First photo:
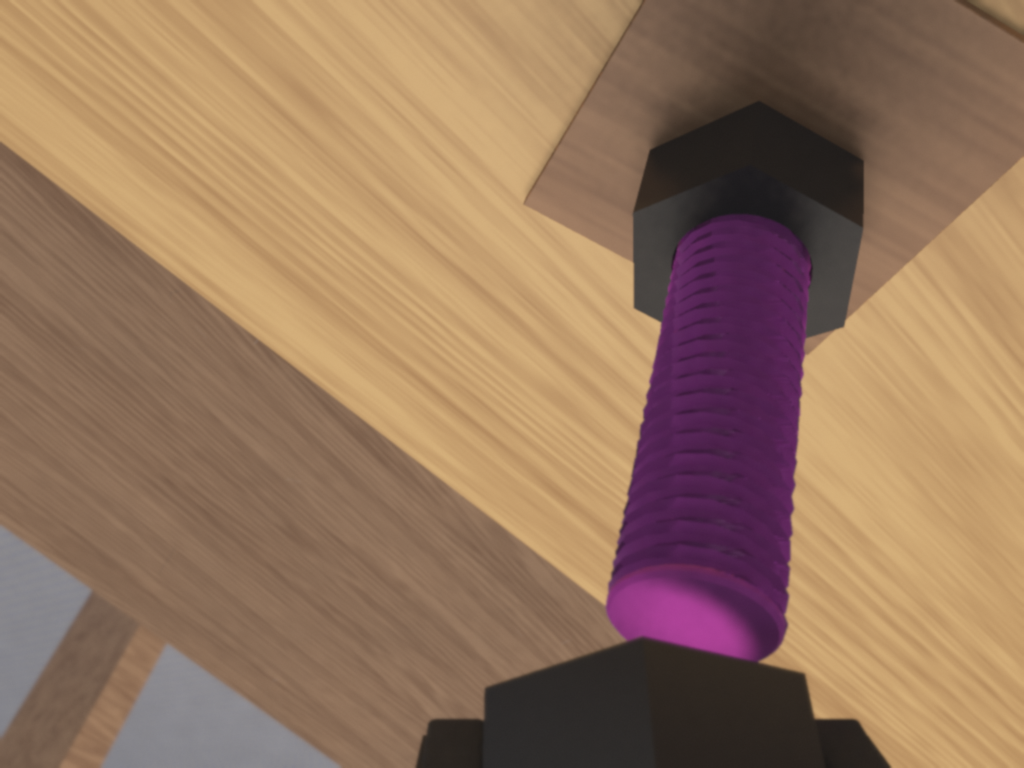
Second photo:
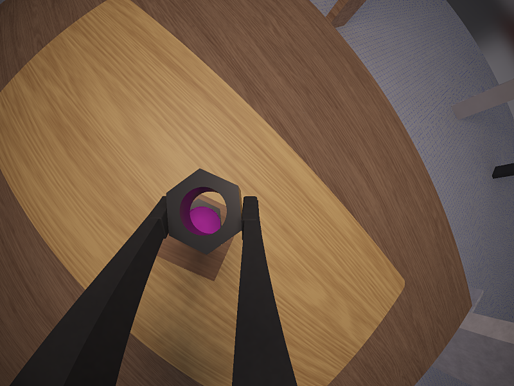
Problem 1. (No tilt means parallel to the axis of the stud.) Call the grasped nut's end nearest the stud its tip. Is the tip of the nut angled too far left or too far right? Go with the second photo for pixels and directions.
Too far right

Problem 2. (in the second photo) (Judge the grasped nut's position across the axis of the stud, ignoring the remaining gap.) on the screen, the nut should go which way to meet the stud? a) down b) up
a

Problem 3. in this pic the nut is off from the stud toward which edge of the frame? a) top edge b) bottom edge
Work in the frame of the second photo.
a

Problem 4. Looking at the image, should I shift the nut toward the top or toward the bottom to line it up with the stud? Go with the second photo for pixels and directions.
Shift it toward the bottom of the image.

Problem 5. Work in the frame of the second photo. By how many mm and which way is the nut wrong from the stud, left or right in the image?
4.2 mm right

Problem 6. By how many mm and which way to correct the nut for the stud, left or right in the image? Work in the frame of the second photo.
4.2 mm left

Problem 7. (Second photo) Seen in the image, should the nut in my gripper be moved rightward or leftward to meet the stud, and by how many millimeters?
Leftward, 4.2 mm
